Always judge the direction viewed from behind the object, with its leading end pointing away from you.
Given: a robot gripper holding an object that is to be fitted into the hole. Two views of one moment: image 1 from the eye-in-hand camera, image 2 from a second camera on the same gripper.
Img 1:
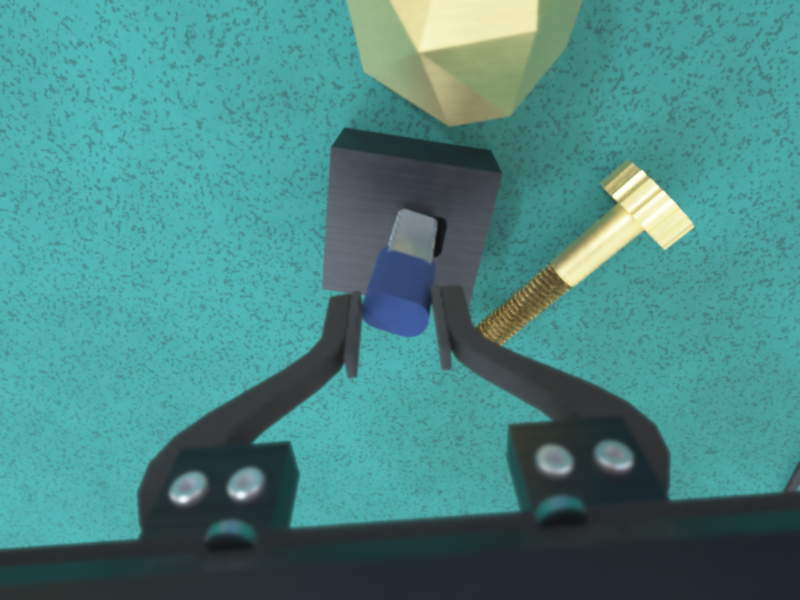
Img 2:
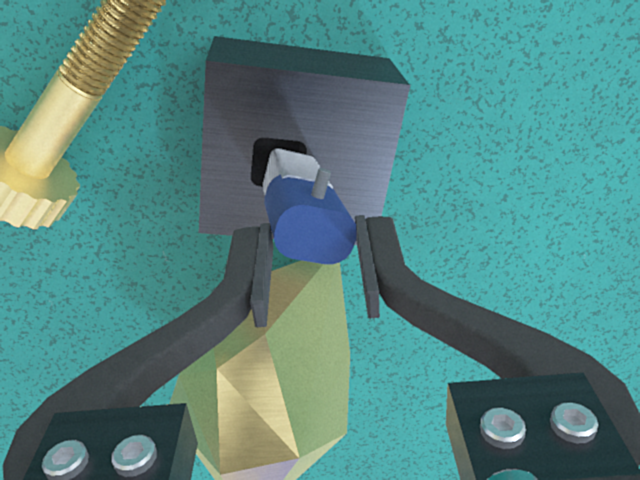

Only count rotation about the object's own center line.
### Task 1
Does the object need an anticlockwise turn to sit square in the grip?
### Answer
yes
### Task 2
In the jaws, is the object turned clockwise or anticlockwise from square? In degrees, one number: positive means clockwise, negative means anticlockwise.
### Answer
+20
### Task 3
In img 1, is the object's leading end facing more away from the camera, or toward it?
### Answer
away
